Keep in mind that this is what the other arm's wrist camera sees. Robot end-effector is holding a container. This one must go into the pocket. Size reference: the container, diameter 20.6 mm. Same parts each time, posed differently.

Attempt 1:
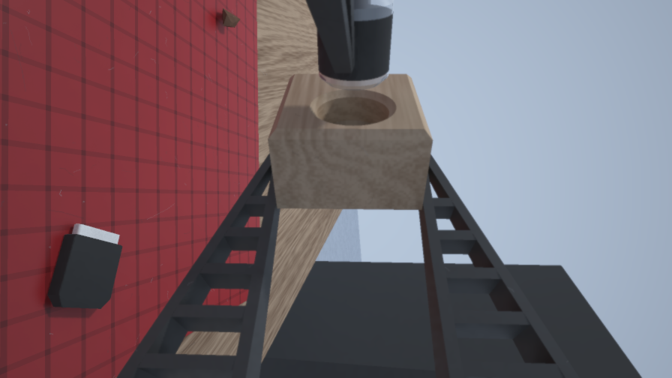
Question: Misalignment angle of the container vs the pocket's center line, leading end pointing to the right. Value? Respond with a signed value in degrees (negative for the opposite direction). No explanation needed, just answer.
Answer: 0
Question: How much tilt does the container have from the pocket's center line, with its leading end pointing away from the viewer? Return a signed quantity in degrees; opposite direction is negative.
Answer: 0
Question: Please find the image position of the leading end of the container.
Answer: (353, 79)
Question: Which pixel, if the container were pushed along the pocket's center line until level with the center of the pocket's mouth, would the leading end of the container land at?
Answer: (353, 105)

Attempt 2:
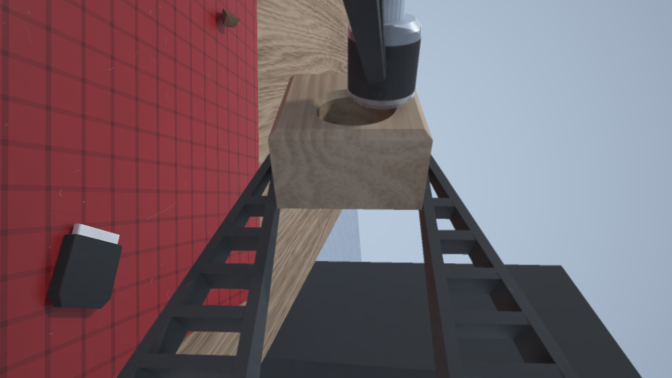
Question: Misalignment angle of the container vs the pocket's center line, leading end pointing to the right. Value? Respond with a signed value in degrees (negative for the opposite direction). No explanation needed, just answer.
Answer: 0
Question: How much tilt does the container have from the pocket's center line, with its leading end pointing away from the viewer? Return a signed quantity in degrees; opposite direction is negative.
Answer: 0
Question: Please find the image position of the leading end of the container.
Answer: (380, 97)
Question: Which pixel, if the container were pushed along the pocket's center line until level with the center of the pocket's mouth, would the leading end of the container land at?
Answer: (380, 102)

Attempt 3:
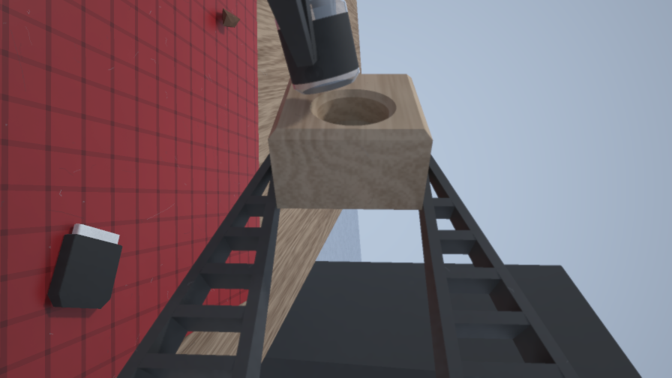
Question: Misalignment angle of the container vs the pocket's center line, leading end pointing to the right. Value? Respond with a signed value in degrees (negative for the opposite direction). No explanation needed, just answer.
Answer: +13
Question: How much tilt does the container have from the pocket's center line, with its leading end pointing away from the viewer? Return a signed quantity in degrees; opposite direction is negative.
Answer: -13
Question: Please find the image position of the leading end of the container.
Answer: (328, 86)
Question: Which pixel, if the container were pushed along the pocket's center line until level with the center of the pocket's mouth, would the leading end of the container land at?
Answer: (328, 104)

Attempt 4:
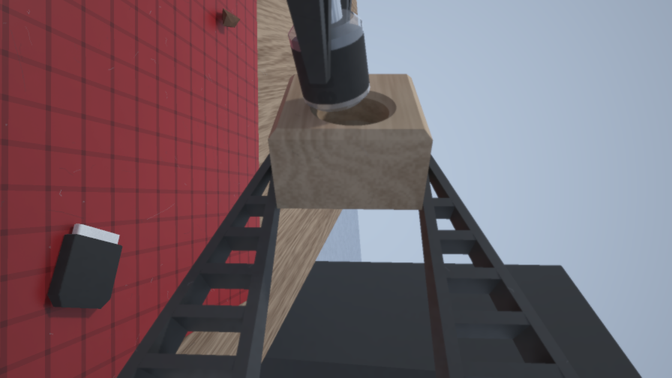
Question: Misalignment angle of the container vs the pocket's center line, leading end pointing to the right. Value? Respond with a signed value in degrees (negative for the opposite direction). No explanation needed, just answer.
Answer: +9
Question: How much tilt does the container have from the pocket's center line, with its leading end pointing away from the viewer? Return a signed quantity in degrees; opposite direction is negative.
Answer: +5
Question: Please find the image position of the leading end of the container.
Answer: (337, 97)
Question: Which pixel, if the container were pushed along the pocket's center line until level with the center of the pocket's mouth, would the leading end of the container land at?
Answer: (337, 104)

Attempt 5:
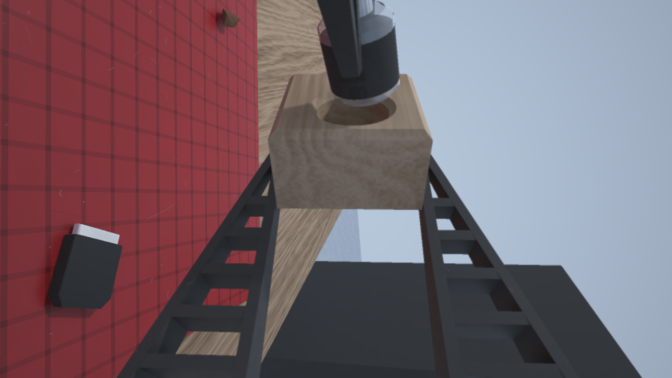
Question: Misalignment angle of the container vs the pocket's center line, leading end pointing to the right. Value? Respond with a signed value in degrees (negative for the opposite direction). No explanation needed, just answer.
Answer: +10
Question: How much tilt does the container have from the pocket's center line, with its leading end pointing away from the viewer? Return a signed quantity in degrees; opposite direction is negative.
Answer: +7
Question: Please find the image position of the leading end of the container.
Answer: (366, 91)
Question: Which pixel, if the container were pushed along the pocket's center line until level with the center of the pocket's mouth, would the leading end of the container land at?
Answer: (365, 105)

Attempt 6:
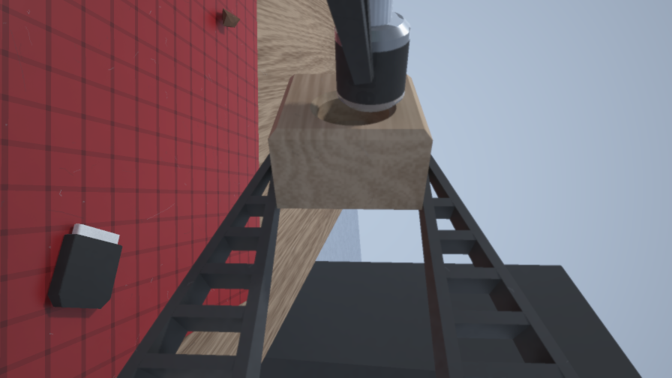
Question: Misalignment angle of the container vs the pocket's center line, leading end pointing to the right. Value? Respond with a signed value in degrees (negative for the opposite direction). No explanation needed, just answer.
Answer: +1
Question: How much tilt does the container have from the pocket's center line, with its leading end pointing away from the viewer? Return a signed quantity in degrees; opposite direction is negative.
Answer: +6
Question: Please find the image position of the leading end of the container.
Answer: (370, 97)
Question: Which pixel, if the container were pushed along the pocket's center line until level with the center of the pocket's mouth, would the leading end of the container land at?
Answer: (369, 104)

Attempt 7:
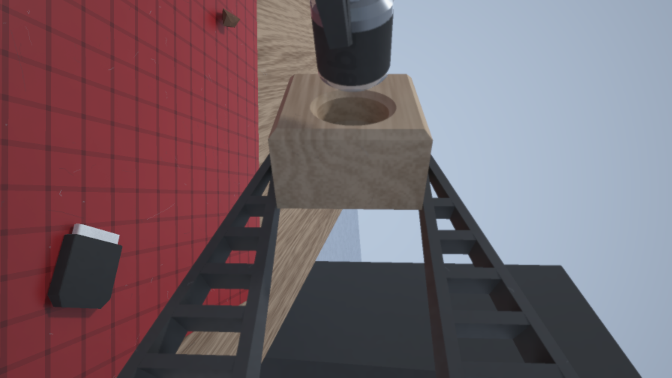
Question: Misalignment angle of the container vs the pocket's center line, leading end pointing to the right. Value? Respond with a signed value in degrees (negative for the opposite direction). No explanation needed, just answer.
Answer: +2
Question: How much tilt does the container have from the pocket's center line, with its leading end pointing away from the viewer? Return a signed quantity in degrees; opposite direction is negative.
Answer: +16
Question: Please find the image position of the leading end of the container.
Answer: (353, 73)
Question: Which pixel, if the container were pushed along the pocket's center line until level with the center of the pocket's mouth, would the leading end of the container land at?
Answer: (353, 108)

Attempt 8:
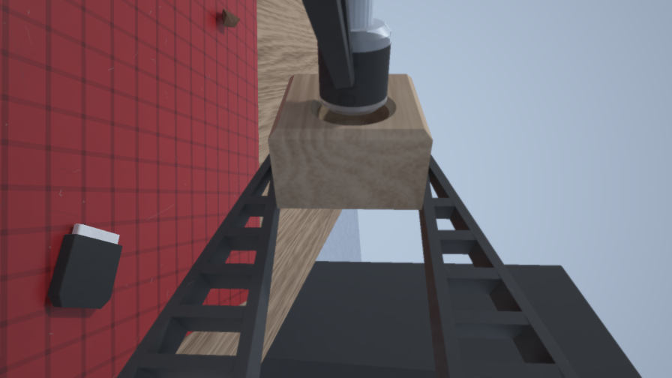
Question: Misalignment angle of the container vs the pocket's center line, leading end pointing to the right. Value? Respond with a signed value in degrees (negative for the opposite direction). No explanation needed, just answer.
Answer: 0
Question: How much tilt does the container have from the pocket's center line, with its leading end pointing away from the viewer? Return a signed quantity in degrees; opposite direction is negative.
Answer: 0
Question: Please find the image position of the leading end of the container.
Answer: (353, 103)
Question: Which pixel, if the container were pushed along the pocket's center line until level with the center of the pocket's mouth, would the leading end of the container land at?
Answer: (353, 105)
